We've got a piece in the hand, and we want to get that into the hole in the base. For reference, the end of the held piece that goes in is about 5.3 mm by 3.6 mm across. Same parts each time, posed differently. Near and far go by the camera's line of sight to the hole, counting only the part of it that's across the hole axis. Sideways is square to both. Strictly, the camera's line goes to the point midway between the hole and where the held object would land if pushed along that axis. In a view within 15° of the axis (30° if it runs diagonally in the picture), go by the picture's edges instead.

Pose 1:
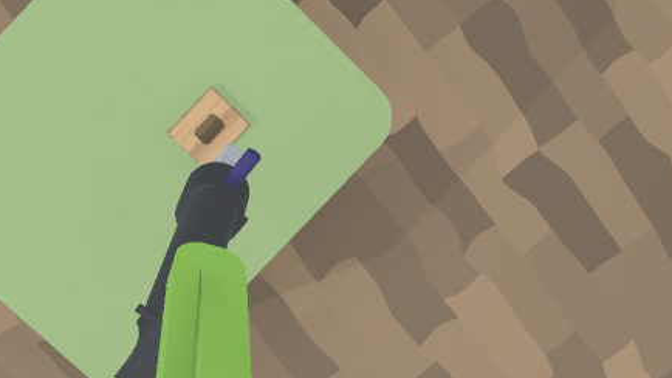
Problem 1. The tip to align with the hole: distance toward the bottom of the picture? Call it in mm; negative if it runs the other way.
-2.9

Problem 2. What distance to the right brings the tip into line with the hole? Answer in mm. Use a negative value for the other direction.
-1.5

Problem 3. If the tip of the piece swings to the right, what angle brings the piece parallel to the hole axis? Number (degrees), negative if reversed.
-15

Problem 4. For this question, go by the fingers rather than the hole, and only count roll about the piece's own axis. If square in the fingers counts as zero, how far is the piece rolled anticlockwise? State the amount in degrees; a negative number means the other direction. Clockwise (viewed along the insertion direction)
-19

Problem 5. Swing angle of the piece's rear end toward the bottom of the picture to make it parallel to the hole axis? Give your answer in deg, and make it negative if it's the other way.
-15

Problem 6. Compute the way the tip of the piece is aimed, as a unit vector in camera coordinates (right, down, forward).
[0.15, -0.40, 0.90]

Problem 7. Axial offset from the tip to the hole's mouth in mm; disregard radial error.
Unclear when looking along the axis: probably 10 to 36 mm. A look from the side would settle it.

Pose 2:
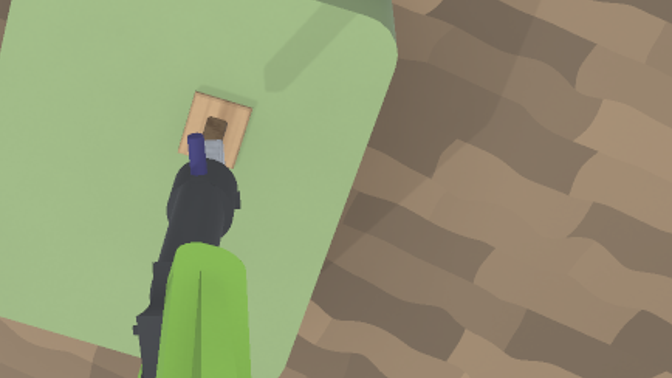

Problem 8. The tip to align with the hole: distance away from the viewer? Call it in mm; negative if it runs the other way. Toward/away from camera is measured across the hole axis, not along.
-1.3

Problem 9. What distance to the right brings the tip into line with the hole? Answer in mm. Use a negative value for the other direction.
-1.0

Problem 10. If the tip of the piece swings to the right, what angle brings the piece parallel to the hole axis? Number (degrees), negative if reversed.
0

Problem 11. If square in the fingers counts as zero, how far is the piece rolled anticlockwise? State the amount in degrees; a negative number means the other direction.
21

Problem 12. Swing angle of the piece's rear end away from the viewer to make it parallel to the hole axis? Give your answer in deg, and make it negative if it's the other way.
0

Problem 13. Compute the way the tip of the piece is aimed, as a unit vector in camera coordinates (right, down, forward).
[0.10, -0.42, 0.90]

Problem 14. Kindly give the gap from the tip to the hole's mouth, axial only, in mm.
6.2 mm

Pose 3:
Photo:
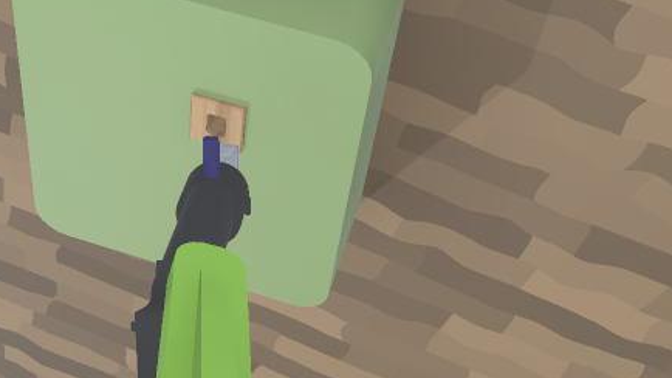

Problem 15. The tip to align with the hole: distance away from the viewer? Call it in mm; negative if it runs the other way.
9.2

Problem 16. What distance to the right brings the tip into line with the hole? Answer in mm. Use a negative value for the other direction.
-4.8

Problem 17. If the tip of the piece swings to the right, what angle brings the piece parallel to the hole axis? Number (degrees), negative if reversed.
1

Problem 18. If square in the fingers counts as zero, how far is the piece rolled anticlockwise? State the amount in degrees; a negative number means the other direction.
17

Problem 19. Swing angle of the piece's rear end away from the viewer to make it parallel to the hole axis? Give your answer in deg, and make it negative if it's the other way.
27

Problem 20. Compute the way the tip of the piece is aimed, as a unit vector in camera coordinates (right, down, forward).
[0.15, -0.40, 0.90]

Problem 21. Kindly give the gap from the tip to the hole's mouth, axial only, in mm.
13.2 mm

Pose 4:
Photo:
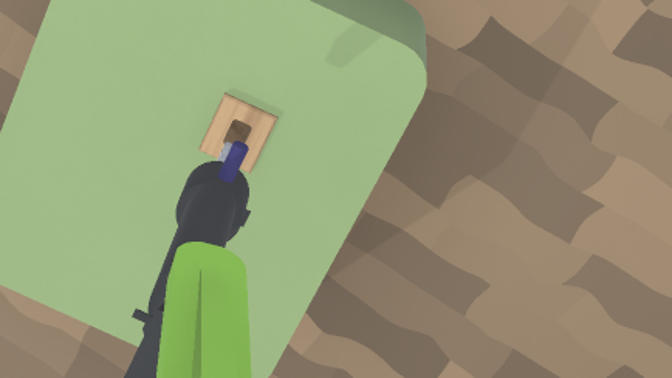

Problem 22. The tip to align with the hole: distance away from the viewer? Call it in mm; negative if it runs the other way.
-0.1

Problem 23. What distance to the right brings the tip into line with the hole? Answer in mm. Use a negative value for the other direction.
0.1

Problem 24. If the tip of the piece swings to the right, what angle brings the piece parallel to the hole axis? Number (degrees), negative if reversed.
0

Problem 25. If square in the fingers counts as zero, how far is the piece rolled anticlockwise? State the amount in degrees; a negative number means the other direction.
-7

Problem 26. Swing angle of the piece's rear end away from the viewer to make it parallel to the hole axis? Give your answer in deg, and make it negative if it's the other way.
0

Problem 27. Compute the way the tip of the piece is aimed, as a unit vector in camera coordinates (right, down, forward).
[0.15, -0.40, 0.90]

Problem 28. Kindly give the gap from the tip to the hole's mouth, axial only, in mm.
10.5 mm

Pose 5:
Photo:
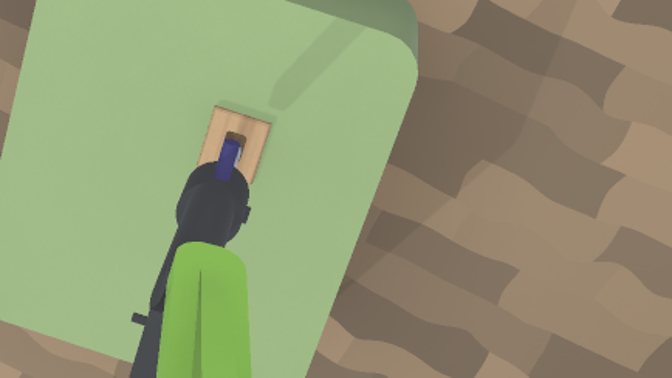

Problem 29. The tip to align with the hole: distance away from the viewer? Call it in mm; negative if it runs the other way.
0.0

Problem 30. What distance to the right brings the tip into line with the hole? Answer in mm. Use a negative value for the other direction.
0.0

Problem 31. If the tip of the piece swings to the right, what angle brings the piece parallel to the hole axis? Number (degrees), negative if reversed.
0

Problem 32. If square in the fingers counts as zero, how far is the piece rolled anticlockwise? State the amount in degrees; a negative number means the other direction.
0

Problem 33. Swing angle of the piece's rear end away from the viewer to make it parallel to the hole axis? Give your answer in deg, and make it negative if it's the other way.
0

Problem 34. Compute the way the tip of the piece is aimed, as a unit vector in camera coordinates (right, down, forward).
[0.15, -0.40, 0.90]

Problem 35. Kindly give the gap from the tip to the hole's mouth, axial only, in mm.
5.0 mm

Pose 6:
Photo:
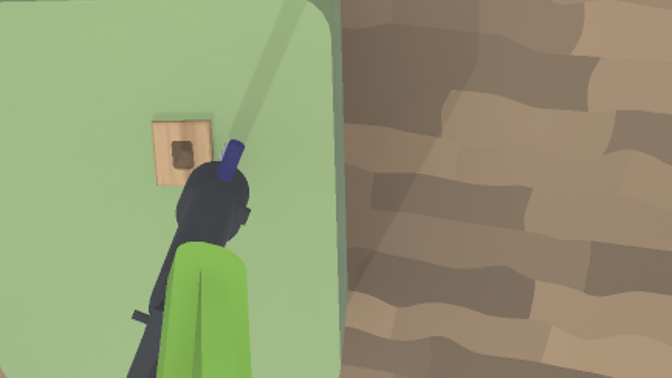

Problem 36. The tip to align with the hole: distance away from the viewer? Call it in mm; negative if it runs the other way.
3.8

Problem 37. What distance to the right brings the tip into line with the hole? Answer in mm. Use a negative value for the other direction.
-8.2

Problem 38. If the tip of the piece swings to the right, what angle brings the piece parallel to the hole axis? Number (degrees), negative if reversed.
0

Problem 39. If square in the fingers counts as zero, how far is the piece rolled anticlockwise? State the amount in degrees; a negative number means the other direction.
-4

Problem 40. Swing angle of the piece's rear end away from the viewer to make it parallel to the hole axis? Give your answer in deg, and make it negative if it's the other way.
0

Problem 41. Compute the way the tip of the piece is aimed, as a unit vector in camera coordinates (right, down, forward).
[0.15, -0.40, 0.90]

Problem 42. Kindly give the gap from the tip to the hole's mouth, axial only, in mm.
1.2 mm

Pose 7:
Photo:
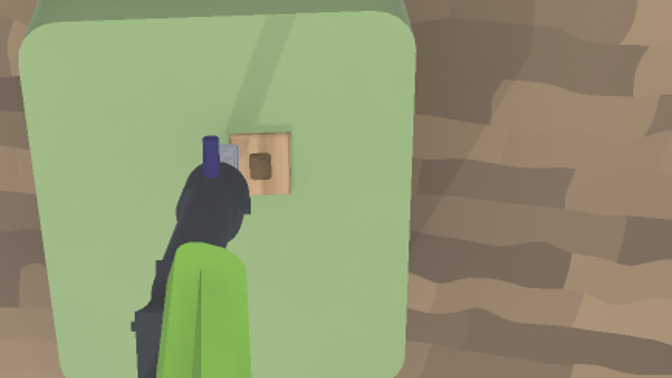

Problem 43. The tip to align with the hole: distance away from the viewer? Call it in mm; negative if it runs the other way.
2.4

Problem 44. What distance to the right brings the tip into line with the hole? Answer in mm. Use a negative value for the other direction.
5.8

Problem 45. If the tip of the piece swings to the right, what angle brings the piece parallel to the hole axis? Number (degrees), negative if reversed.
-7

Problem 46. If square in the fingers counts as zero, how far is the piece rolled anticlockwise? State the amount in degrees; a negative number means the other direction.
17

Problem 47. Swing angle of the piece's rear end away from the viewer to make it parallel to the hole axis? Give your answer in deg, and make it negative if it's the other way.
6

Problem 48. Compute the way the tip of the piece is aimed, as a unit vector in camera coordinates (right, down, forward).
[0.15, -0.40, 0.90]

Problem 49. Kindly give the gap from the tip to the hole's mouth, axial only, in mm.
0.6 mm

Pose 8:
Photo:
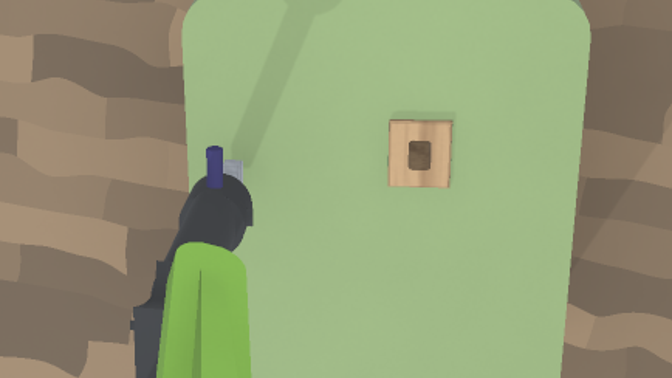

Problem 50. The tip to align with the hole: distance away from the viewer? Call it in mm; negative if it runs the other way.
-9.1

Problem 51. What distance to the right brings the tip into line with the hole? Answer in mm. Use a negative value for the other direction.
33.1

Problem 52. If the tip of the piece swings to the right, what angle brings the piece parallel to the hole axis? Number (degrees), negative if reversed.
-1

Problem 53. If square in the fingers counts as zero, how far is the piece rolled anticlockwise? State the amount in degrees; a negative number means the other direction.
17

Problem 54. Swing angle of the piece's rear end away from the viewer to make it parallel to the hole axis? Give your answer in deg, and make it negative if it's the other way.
3

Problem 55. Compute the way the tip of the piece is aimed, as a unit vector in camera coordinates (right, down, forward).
[0.16, -0.35, 0.92]

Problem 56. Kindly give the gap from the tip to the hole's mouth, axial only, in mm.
0.3 mm
